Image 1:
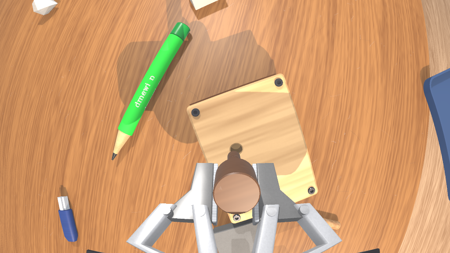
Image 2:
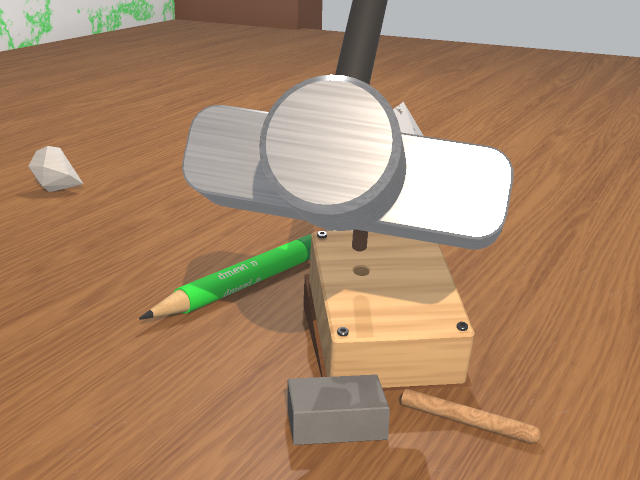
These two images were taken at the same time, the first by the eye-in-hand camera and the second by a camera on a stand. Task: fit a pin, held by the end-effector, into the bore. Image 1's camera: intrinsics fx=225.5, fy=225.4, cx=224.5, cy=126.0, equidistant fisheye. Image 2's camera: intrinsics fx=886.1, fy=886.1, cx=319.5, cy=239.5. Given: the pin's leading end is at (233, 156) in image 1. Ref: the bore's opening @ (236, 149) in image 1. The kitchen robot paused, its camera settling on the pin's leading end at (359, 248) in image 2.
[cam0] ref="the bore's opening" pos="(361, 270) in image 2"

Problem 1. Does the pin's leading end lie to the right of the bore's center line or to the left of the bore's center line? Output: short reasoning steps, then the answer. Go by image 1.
Leading end at (233, 156), bore at (236, 149)
Gap along the axis ≈ 14.3 mm
Pushed straight in, it lands at (233, 151)
Its miss has a component of 3.1 px to the left
Scale that way ≈ 1.5 px/mm
Offset = 3.1 / 1.5 = 2.1 mm
=> left
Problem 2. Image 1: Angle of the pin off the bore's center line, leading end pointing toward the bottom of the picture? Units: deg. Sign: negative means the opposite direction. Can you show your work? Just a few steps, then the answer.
Leading end at (233, 156)
50 mm back along its center line: (236, 193)
If it were straight, that would be at (236, 188)
The difference has a component of 5.0 px toward the bottom of the picture
At about 2.32 px/mm, that's 5.0 / 2.32 = 2.2 mm
Its tail end leans asin(2.2 / 50) = 3° that way, so its leading end points toward the top of the picture
=> -3
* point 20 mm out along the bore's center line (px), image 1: (237, 157)
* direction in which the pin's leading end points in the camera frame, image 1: [0.01, -0.16, 0.99]
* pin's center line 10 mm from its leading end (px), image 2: (360, 232)
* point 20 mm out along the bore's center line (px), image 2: (364, 238)
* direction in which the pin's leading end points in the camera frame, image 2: [-0.04, 0.80, 0.60]
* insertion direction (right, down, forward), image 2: [-0.04, 0.82, 0.57]
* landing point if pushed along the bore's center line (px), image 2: (357, 270)
